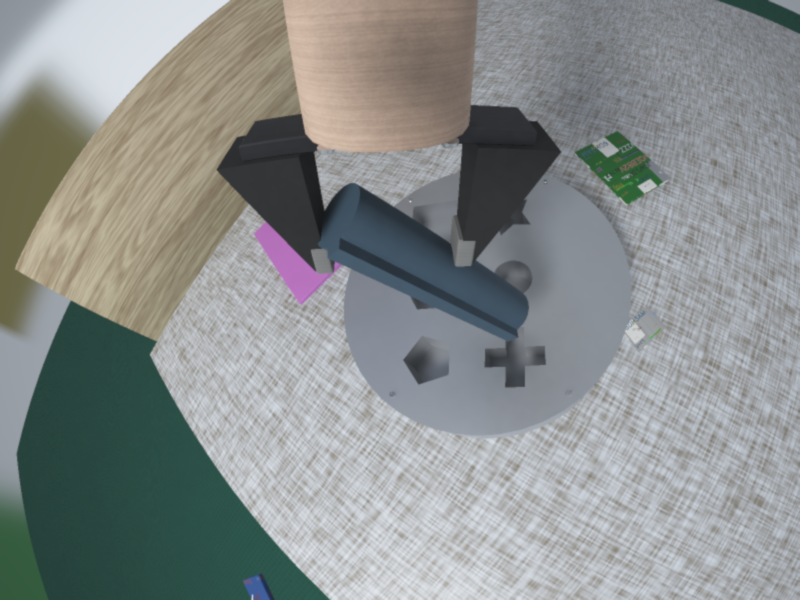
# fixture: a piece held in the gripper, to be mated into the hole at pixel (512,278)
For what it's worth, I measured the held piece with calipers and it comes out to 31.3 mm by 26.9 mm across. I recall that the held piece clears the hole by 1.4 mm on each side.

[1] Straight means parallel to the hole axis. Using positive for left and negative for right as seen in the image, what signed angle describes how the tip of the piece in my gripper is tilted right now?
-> -25°
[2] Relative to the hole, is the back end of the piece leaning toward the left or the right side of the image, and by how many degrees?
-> Toward the left side, 25 degrees
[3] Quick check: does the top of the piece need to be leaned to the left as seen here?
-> No.
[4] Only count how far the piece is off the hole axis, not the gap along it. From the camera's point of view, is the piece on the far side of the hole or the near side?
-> The near side
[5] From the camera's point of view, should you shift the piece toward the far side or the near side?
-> The far side
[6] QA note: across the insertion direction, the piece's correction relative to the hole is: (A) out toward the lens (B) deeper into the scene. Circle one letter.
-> B
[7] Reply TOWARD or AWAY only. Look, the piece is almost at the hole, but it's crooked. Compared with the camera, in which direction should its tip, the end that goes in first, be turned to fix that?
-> AWAY
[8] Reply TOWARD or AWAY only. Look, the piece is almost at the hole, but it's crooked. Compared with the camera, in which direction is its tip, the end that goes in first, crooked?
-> TOWARD
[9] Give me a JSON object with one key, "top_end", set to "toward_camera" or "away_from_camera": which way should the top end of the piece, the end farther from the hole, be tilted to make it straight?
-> {"top_end": "toward_camera"}
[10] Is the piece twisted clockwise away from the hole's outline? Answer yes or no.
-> No
